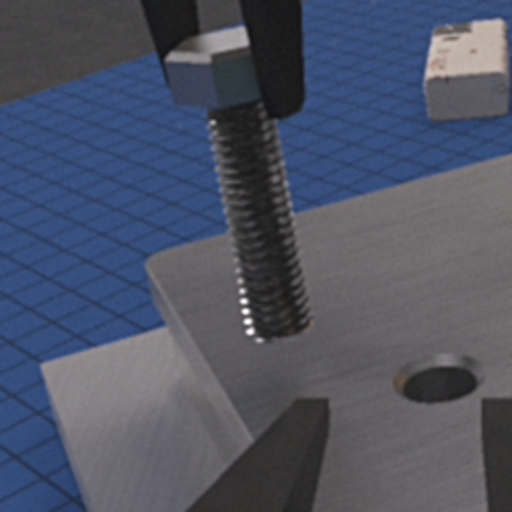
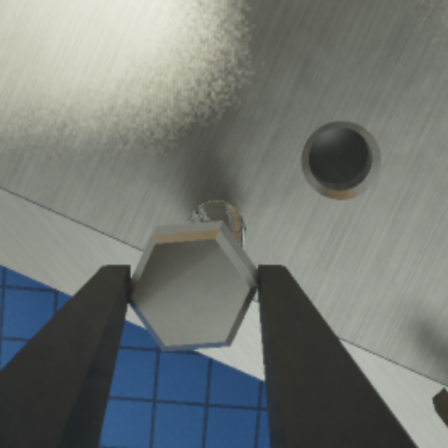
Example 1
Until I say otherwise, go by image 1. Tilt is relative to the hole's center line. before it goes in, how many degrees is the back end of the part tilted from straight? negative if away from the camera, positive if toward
-5°
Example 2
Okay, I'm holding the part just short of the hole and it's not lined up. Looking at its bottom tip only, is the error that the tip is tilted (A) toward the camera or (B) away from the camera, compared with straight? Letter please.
A
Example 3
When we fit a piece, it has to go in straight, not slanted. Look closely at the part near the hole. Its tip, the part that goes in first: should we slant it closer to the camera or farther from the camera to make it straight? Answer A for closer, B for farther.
B
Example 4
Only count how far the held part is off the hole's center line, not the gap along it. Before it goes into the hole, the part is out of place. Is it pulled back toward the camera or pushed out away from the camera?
Pushed out
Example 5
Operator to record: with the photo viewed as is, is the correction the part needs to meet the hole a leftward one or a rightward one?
Rightward
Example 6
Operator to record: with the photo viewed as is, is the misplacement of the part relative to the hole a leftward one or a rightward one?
Leftward
